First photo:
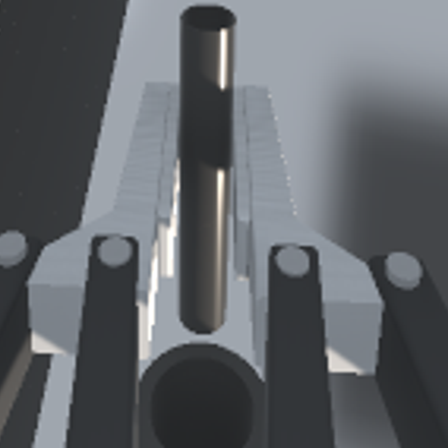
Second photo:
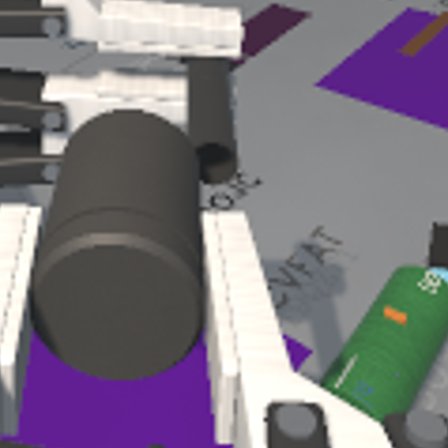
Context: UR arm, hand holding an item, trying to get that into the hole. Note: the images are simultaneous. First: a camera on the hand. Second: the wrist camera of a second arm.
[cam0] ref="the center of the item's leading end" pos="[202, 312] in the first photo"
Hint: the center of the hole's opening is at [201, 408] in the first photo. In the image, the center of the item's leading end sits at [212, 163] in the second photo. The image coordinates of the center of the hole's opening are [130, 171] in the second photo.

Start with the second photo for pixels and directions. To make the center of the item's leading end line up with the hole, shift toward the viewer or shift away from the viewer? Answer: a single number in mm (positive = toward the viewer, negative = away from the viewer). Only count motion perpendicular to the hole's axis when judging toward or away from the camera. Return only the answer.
0.7
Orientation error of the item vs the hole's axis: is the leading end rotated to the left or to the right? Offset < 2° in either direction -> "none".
none
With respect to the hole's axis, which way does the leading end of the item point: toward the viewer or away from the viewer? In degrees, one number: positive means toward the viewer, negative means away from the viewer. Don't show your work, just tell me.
0
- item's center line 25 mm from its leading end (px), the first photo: [204, 217]
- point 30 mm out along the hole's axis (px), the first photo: [203, 287]
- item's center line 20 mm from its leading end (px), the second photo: [209, 113]
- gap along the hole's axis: 5.0 mm
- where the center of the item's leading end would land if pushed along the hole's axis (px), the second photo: [213, 177]
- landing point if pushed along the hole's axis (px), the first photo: [201, 330]
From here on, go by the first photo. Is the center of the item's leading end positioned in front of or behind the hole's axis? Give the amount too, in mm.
behind, 16.0 mm
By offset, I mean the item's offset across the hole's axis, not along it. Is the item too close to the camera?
No.
